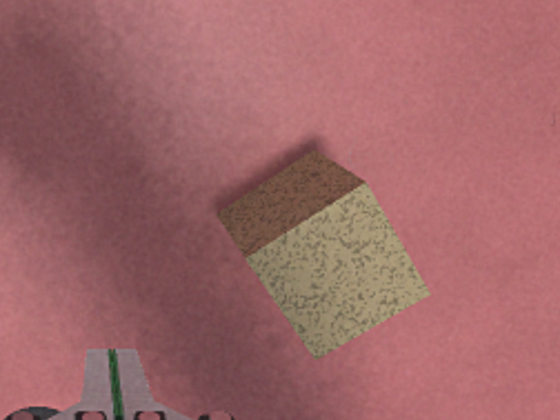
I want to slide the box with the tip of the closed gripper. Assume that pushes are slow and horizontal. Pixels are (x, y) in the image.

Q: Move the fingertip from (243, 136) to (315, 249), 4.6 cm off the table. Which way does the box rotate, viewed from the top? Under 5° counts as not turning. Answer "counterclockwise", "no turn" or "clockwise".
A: no turn
